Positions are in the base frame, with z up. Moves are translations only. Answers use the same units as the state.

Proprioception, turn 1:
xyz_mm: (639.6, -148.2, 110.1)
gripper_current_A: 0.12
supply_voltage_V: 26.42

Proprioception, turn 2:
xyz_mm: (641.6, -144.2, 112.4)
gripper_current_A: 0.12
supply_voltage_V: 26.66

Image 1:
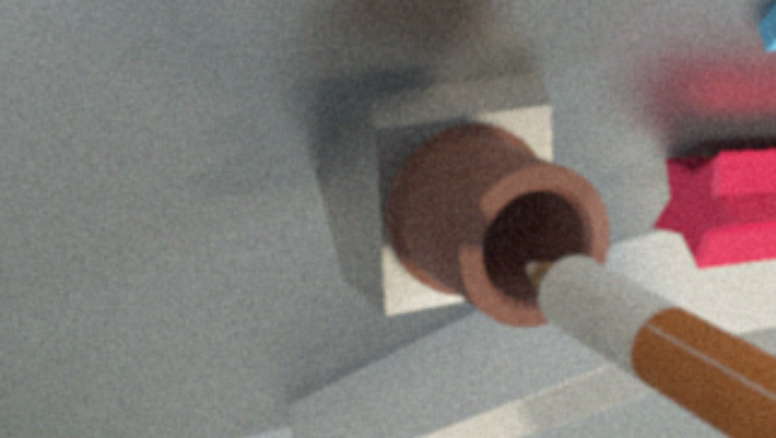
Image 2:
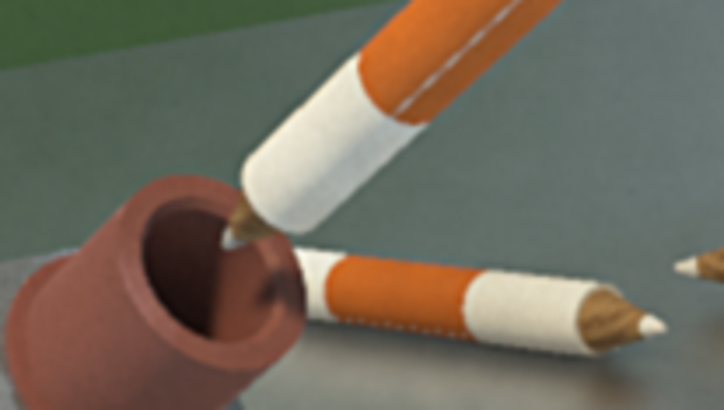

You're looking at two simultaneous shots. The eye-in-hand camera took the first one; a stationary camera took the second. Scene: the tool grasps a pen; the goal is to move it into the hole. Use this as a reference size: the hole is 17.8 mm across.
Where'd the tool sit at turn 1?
(639.6, -148.2, 110.1)

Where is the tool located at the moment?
(641.6, -144.2, 112.4)

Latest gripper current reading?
0.12 A
